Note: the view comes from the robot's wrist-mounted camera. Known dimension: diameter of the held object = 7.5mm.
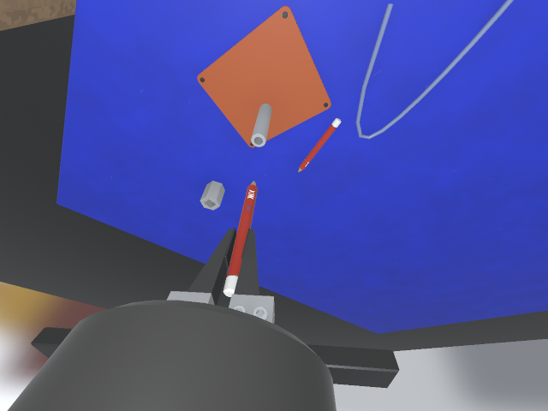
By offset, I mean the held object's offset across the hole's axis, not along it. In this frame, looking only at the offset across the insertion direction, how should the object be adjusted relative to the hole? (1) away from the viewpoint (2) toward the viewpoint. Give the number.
2
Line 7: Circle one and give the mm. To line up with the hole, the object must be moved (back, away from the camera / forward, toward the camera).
Forward, toward the camera, 1.6 mm
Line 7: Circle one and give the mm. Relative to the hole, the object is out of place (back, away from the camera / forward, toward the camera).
Back, away from the camera, 1.6 mm
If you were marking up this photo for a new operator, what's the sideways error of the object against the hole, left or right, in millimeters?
Right, 3.8 mm
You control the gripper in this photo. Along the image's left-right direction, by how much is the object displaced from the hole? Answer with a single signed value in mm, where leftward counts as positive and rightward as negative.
-3.8 mm
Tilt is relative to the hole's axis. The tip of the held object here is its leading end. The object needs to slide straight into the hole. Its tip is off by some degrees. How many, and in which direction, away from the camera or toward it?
4 degrees, away from the camera.
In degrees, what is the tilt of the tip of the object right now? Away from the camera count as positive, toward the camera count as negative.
+4°
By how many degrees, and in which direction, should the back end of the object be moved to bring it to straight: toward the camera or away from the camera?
4°, away from the camera
